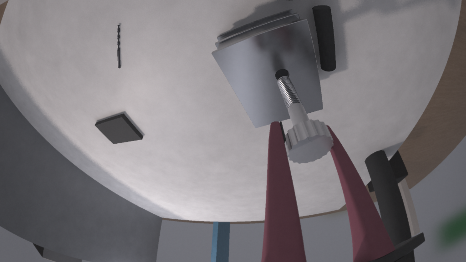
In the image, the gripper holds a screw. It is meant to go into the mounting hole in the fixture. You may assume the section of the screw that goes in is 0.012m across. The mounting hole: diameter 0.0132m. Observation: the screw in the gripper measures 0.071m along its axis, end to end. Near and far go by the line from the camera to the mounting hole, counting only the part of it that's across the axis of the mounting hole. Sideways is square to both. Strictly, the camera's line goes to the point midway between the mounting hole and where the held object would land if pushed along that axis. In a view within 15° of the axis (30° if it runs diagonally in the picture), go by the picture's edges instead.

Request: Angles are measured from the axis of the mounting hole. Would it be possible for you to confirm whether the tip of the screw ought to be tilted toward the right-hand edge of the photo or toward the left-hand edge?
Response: It ought to be tilted toward the right-hand edge.
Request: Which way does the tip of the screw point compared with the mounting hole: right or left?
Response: Left
